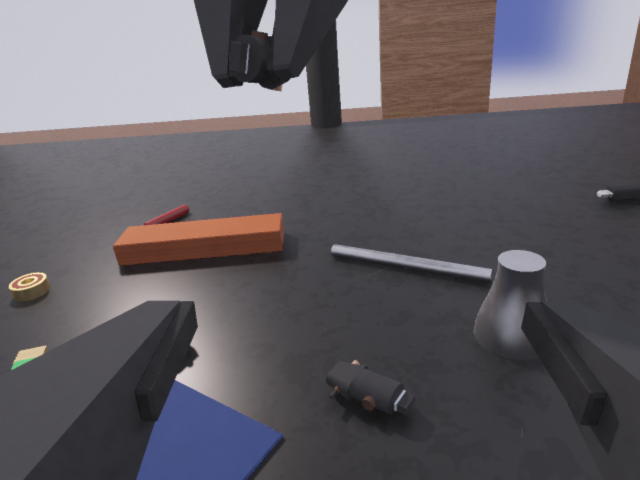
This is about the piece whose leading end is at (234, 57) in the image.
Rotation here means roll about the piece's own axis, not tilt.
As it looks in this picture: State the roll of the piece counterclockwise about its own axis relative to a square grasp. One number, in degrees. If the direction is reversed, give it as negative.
-15

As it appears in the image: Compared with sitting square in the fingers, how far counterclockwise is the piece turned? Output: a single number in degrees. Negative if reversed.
-15

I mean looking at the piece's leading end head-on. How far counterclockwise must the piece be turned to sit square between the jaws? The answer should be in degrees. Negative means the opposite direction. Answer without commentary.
15

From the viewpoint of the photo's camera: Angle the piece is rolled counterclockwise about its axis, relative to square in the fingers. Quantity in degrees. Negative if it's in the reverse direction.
-15
